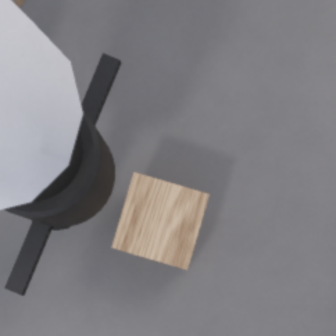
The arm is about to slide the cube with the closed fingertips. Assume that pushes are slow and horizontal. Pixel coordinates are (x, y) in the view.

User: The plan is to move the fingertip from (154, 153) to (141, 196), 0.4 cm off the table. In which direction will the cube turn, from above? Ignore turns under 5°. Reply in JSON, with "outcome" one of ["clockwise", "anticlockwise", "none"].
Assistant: {"outcome": "anticlockwise"}
